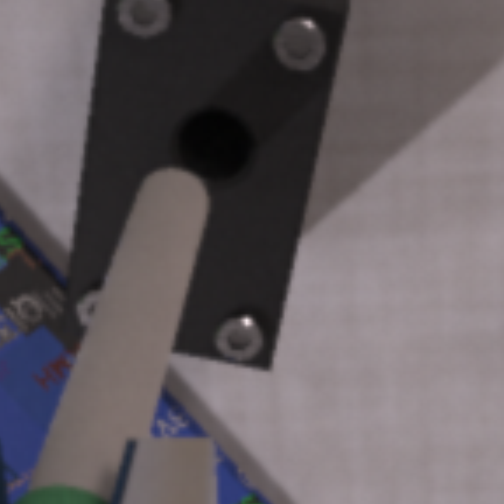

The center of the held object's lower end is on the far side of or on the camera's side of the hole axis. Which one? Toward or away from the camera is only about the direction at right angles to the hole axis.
far side

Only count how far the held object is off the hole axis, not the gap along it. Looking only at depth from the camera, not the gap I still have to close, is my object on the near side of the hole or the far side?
It's on the far side.

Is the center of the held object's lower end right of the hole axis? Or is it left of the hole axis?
left
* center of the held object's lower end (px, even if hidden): (174, 199)
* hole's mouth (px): (213, 148)
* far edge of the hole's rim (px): (204, 182)
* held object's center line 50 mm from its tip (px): (113, 389)
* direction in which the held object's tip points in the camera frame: [0.04, -0.54, 0.84]
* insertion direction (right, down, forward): [0.03, -0.53, 0.85]
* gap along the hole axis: 0.77 cm
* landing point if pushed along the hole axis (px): (180, 177)
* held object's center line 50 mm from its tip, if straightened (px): (120, 386)
